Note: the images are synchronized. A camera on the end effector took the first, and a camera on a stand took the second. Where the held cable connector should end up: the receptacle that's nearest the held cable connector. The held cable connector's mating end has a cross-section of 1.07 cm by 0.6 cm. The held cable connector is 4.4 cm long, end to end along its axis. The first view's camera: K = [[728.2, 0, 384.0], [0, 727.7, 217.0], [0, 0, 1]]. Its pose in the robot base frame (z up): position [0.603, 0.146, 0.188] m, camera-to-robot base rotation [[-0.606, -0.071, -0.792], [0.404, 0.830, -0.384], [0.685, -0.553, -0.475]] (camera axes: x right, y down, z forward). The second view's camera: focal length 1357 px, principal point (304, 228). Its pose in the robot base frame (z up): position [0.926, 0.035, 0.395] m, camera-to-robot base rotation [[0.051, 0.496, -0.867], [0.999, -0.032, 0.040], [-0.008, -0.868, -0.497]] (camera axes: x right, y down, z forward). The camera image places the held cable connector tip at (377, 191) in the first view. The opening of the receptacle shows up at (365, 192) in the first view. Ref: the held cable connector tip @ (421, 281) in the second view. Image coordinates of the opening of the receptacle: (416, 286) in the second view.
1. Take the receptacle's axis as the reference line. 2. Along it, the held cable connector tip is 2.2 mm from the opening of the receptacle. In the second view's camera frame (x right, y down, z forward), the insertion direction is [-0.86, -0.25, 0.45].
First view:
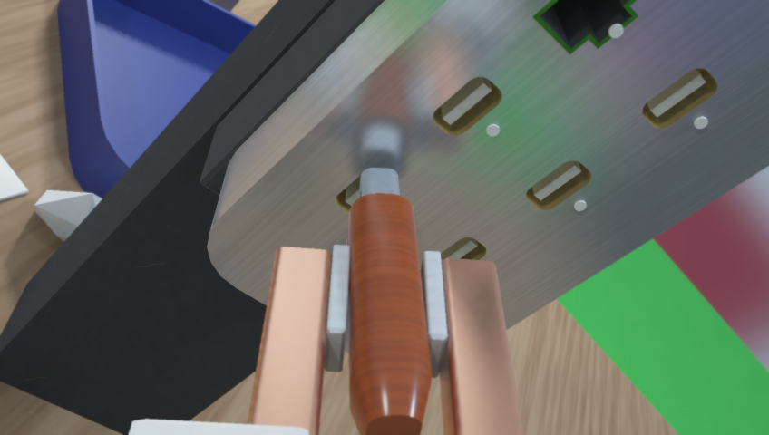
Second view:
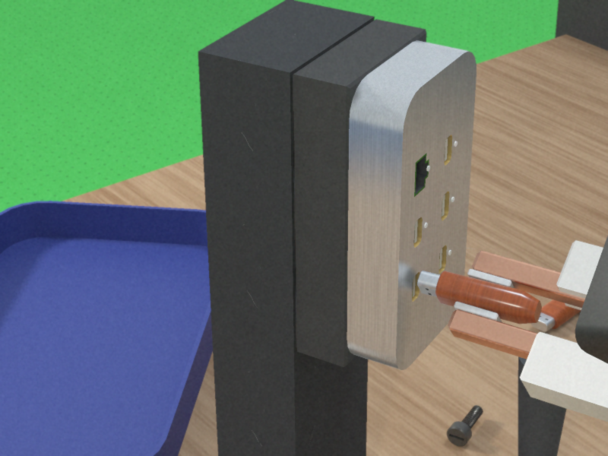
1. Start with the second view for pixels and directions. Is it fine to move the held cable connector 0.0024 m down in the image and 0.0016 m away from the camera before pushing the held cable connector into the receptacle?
No. Swing the held cable connector's tail end 4° toward the camera, pivoting on its tip. Roll it 38° clockwise, as seen from its tail end. Then make that move, and slide it straight in.
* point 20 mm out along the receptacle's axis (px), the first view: (363, 277)
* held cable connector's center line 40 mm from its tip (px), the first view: (390, 406)
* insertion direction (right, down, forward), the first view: [0.00, -0.65, 0.76]
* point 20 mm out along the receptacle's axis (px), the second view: (465, 301)
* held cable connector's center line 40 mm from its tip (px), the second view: (527, 308)
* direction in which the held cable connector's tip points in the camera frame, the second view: [-0.90, -0.22, 0.38]
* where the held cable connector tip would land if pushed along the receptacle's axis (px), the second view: (416, 280)
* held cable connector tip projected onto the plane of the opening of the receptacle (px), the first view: (377, 183)
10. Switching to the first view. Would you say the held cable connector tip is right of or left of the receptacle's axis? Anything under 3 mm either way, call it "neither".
neither
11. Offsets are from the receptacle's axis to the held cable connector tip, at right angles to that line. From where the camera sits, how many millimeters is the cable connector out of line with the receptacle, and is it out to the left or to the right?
1.9 mm, to the right
